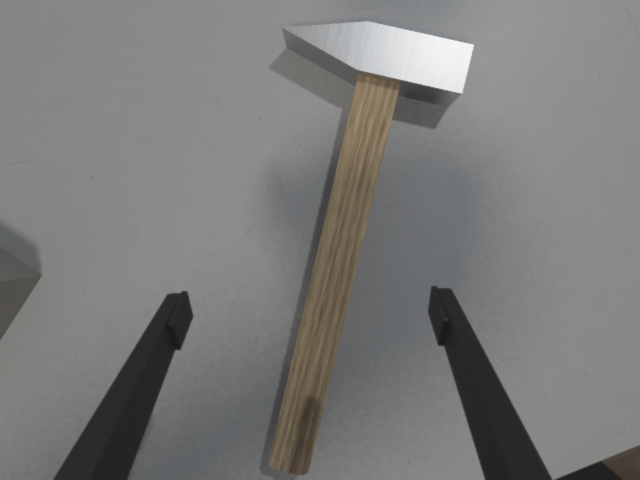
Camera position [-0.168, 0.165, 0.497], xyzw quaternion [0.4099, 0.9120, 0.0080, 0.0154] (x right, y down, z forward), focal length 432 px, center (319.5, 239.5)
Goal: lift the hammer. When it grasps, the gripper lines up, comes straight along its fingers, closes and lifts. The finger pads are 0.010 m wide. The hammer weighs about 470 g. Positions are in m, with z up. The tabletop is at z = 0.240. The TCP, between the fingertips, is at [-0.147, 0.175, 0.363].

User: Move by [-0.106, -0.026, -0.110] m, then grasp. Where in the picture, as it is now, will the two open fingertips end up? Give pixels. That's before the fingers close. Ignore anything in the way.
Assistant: [342, 96] and [475, 92]

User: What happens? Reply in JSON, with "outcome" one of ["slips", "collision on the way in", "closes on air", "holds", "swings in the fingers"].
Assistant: {"outcome": "holds"}

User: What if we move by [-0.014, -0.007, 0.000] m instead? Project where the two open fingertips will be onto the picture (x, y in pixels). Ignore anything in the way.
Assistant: [203, 253] and [442, 248]
